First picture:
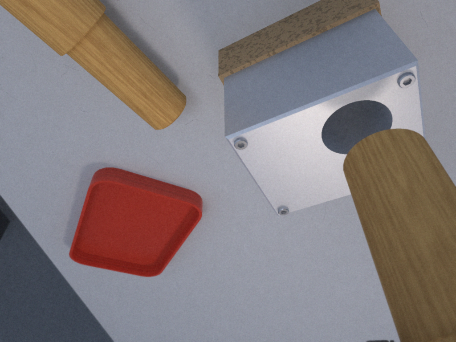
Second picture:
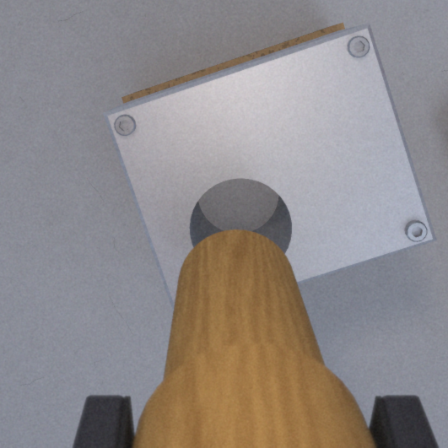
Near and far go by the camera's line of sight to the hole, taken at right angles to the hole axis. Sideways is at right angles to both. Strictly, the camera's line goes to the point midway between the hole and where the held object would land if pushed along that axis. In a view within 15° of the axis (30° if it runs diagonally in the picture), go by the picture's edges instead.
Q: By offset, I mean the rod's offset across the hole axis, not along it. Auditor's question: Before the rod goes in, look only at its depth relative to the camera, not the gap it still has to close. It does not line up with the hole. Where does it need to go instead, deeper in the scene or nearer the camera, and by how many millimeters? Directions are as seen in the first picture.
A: Deeper in the scene, 6.0 mm

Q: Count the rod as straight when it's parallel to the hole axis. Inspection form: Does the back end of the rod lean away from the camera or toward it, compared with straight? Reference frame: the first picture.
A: The back end leans 2° toward the camera.

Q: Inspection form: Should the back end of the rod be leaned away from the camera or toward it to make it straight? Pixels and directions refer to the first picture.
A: The back end should be leaned 2° away from the camera.

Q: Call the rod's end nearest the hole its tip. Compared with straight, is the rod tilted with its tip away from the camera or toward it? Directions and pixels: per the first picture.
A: It's tilted with its tip away from the camera.

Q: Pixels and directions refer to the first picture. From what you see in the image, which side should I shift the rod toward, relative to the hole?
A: The left

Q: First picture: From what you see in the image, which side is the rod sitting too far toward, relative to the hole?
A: The right
